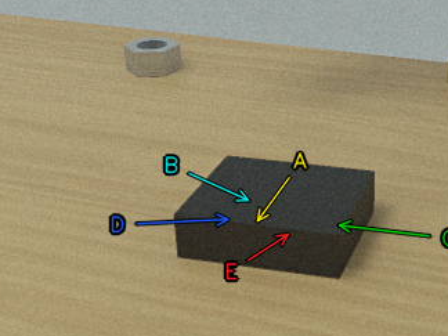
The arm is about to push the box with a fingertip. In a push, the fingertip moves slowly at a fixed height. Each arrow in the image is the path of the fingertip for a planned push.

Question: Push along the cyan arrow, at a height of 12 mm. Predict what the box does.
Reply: It slides along with almost no turn.
